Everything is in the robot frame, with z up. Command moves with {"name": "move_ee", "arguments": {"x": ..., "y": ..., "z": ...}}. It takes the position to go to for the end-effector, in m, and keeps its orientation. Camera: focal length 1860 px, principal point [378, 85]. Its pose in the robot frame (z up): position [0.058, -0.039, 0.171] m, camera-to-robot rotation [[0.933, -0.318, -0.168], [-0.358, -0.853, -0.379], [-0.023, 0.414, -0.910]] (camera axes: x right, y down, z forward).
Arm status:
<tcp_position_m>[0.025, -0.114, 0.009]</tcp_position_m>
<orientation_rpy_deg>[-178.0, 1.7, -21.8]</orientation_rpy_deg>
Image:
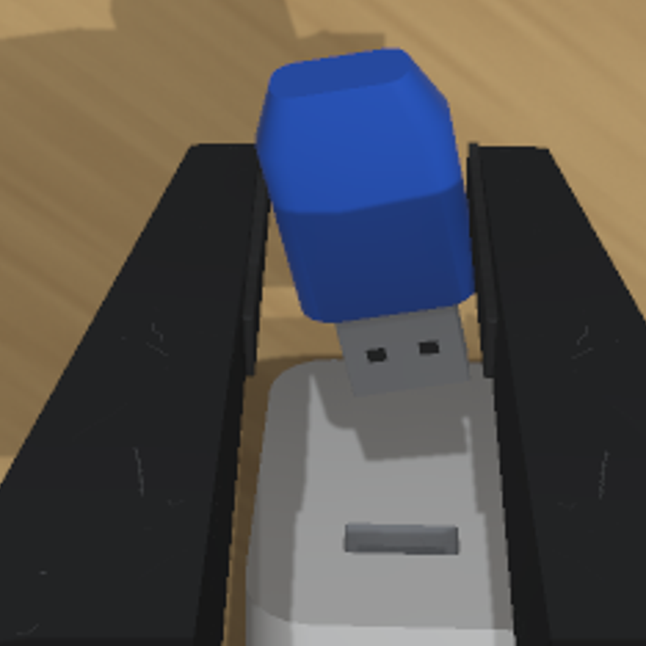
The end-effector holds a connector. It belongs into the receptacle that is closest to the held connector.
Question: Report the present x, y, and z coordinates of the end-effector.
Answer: [0.025, -0.114, 0.009]
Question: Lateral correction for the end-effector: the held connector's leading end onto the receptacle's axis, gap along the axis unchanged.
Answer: {"name": "move_ee", "arguments": {"x": 0.024, "y": -0.114, "z": 0.005}}
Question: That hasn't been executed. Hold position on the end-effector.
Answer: {"name": "move_ee", "arguments": {"x": 0.025, "y": -0.114, "z": 0.009}}
